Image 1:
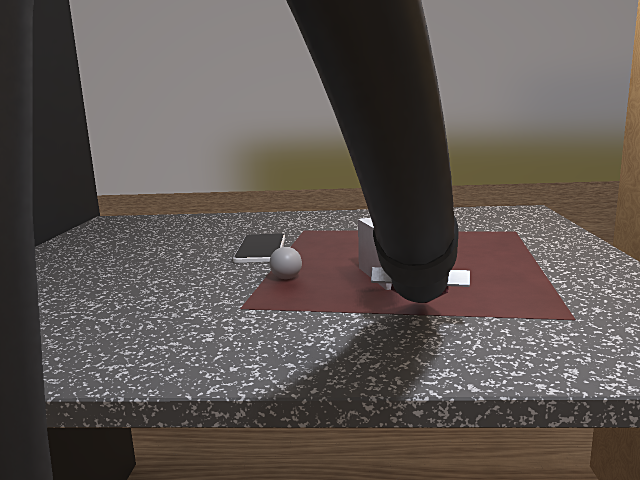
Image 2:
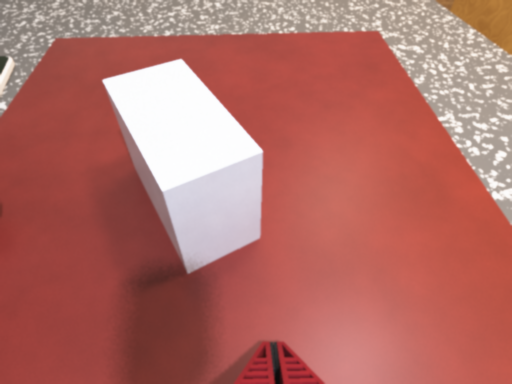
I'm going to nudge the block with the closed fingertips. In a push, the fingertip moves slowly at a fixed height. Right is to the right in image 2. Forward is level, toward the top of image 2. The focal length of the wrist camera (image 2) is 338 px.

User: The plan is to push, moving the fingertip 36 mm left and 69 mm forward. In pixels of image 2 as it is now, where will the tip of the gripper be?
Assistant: (210, 229)

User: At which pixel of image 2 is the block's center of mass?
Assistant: (184, 162)

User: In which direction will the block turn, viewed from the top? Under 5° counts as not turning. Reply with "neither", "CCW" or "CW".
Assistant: neither
